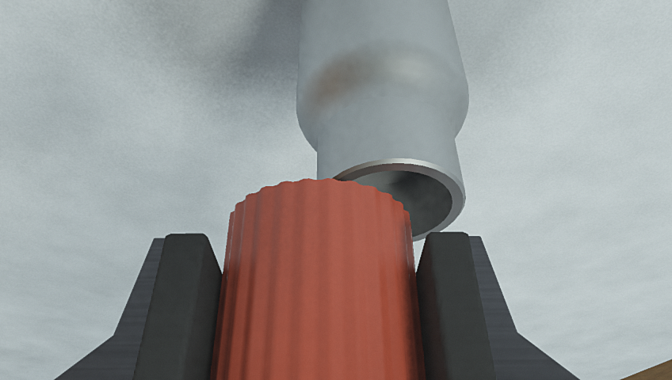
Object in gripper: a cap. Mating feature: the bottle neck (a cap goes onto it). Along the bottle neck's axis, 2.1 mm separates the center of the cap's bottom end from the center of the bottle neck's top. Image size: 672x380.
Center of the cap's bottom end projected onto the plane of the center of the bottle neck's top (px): x=320, y=217
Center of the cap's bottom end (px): x=320, y=228
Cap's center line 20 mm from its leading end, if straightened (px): x=318, y=350

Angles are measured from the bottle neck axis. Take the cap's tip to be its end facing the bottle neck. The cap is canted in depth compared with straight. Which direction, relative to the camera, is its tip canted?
Toward the camera

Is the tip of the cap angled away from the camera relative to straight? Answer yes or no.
no
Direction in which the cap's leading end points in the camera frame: [-0.01, -0.85, 0.53]
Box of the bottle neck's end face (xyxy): [319, 163, 463, 245]

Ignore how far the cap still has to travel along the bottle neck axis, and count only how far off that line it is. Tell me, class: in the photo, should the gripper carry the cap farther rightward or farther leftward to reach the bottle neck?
It should carry it farther rightward.

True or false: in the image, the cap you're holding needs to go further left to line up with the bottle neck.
False
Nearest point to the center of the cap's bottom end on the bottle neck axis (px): x=391, y=220
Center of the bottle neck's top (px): x=390, y=209

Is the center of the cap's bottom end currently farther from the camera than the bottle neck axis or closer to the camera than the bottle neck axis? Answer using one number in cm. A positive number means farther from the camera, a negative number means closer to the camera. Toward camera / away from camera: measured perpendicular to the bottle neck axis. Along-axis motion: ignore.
0.16

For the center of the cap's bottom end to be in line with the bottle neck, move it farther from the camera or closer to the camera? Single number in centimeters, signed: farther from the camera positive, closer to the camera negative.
-0.16
